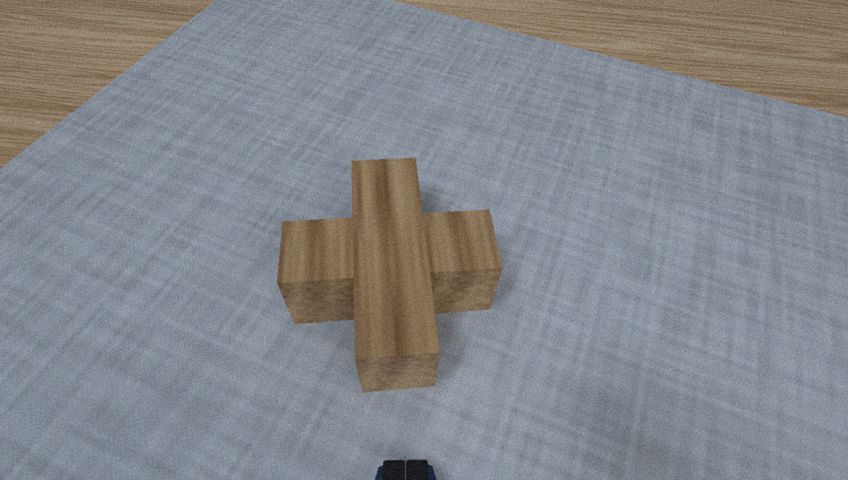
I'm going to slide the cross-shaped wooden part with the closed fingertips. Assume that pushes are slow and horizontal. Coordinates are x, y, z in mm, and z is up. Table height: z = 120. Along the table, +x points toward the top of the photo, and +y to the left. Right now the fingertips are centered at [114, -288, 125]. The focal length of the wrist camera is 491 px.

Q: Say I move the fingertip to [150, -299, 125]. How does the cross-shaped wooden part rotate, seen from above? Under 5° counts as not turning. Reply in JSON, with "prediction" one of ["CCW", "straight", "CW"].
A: {"prediction": "CCW"}
